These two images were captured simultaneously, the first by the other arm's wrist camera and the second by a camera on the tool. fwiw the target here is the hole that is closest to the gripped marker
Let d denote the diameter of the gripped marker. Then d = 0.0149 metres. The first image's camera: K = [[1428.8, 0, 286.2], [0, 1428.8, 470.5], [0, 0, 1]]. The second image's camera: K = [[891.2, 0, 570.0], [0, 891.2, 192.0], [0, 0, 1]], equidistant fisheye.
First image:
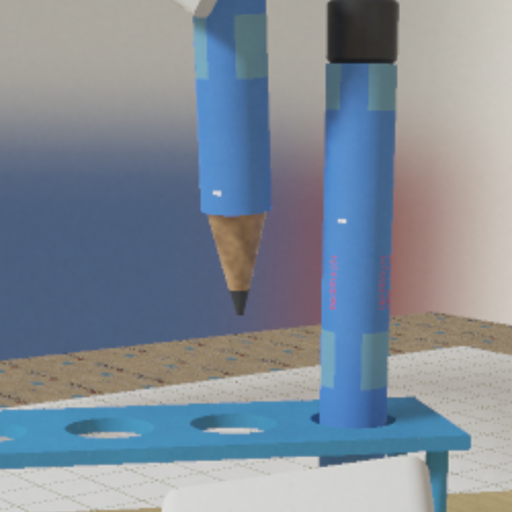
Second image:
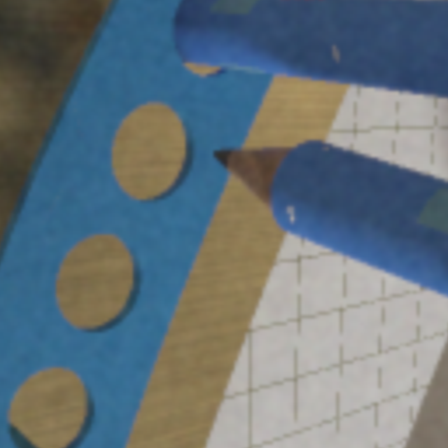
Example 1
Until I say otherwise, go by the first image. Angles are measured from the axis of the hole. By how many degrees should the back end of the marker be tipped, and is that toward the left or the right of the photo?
2.2°, toward the right.
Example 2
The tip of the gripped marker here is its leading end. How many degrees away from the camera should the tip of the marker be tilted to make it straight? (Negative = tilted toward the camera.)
-5.0°
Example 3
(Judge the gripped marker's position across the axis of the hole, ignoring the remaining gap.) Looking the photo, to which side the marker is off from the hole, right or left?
Right
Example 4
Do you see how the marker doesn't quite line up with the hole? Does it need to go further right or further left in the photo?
It needs to go further left.
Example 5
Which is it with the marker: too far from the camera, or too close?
Too far from the camera, 3.4 mm.
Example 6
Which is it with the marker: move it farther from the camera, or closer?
Move it closer to the camera, 3.4 mm.
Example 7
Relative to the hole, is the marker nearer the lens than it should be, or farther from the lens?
Farther
